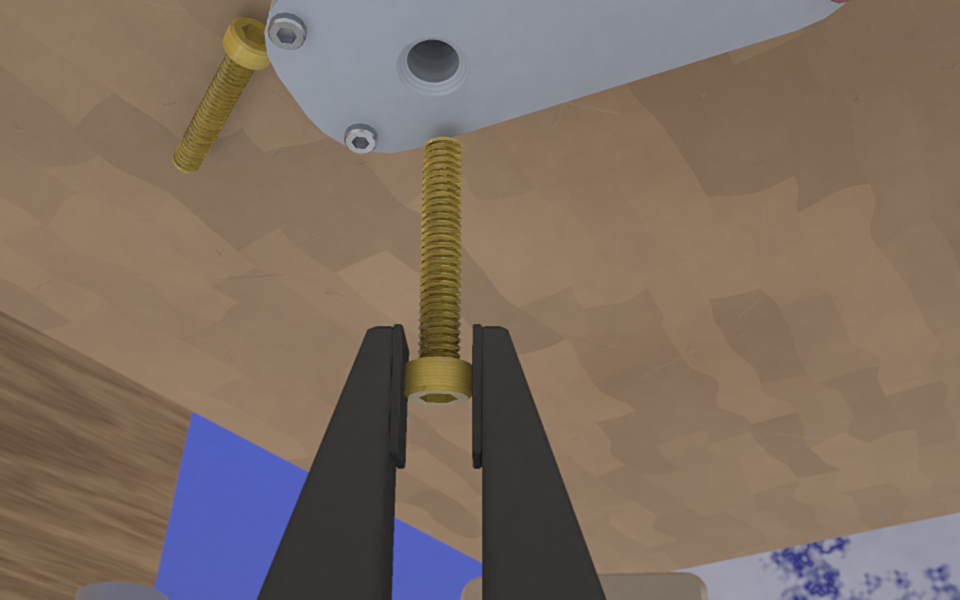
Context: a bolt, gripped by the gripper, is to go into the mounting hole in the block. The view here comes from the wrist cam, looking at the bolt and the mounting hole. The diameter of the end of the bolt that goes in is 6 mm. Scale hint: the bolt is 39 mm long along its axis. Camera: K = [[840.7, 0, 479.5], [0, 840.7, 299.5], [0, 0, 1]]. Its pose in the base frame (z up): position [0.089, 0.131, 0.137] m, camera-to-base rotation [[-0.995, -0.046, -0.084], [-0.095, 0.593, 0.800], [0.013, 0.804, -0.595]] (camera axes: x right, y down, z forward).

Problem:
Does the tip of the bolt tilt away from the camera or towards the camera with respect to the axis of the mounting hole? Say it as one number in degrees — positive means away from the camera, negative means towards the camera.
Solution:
-15

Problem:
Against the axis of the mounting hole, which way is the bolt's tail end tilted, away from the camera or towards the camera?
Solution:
away

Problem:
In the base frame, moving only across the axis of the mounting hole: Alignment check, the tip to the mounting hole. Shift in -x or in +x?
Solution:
+x

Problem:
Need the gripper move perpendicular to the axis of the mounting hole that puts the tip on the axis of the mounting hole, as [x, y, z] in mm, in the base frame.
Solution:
[2.2, -13.0, 0.0]

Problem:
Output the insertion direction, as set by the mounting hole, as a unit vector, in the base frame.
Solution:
[0.00, 0.00, -1.00]

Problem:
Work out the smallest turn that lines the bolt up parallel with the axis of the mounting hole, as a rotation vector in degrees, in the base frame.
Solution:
[15, 1, 0]

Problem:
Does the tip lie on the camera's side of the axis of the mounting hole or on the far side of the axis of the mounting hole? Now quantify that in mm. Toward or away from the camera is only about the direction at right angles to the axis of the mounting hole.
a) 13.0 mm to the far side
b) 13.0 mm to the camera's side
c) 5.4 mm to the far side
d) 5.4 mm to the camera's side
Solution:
a

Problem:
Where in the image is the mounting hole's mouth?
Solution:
(433, 67)

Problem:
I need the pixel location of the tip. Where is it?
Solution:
(443, 146)

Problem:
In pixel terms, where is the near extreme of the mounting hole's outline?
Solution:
(433, 45)

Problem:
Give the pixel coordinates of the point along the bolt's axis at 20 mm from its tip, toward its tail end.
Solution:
(440, 267)

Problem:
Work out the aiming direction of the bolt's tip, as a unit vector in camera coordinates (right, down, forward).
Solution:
[0.00, -0.93, 0.37]

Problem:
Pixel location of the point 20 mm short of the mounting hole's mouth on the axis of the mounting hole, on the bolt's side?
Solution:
(429, 169)

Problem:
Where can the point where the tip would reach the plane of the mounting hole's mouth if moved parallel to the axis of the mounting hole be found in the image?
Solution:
(443, 138)
